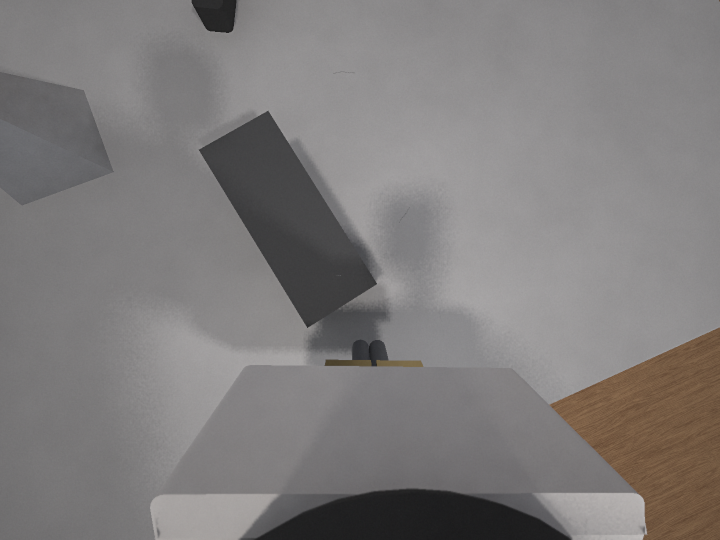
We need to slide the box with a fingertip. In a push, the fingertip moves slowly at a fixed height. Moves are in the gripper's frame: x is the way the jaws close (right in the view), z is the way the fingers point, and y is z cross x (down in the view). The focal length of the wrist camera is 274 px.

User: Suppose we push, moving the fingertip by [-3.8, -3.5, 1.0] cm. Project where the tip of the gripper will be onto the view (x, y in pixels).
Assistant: [299, 283]

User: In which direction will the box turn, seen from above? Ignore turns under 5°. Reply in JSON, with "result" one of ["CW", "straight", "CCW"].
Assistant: {"result": "CW"}

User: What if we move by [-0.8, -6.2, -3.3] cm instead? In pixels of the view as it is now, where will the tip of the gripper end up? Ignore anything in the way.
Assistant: [358, 244]

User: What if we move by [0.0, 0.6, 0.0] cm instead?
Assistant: [368, 365]

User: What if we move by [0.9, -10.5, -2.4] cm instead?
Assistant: [406, 123]

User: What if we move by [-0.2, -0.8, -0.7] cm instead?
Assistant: [365, 348]
